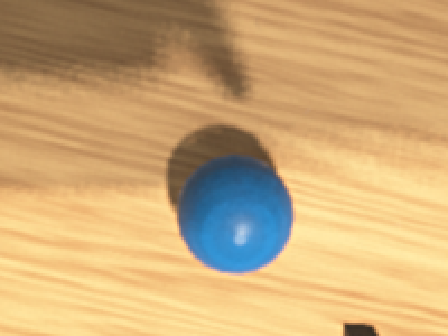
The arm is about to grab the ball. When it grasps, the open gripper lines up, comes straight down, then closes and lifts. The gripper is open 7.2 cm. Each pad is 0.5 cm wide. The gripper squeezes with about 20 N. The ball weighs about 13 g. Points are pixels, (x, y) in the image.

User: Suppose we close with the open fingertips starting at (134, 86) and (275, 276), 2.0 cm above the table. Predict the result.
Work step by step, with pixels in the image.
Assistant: Way in: clear.
The fingers overlap it by 1.5 cm from their tips.
Width at the pads: 3.3 cm
Once gripped, the pads press on it about 10° from head-on.
Weight: about 13 g
Center of mass: (235, 213), 0.1 cm horizontally from the middle of where it's gripped
The pads can hold that.
Answer: It's held firmly, and lifts cleanly.
